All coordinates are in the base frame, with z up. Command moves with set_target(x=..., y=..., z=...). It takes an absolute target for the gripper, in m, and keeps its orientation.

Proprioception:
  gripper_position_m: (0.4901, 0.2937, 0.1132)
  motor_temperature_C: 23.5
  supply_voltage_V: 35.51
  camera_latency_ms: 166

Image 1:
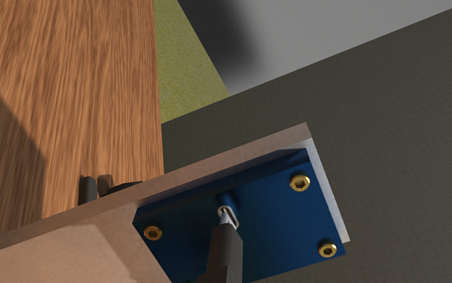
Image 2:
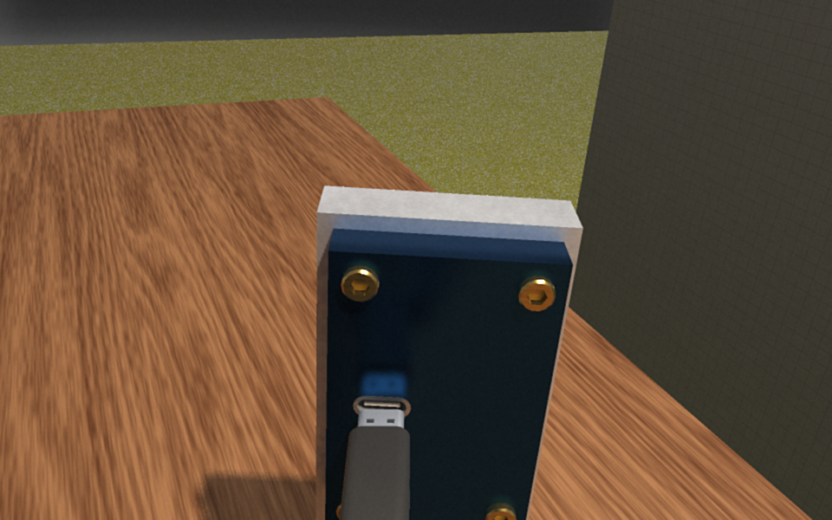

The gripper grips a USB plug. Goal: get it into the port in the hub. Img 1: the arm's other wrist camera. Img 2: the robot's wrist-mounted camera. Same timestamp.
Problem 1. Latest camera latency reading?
166 ms
